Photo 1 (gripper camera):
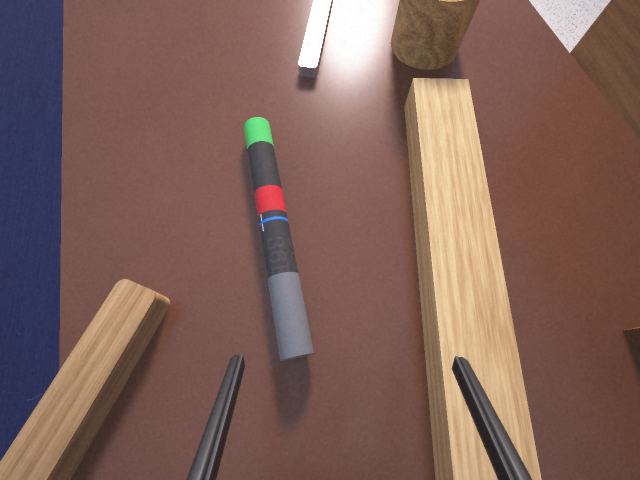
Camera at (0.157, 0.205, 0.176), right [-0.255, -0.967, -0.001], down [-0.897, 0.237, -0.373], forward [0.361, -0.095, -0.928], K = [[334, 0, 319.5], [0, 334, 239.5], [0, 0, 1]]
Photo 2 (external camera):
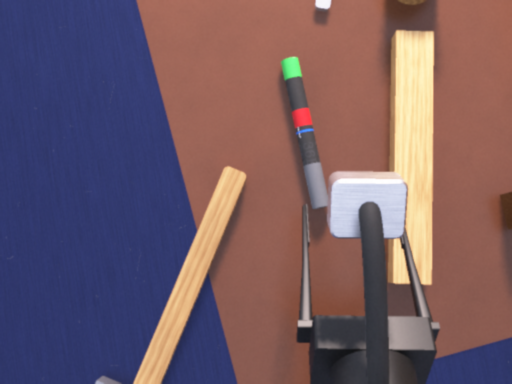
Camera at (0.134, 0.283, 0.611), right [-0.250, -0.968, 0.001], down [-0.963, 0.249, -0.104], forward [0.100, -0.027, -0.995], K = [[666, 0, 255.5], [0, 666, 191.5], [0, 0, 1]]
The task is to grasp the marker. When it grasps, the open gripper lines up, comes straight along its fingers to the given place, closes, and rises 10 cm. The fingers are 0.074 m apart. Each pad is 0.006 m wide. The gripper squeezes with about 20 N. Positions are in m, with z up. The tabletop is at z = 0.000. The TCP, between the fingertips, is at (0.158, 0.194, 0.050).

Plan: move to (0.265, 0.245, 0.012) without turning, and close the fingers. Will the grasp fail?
Yes.
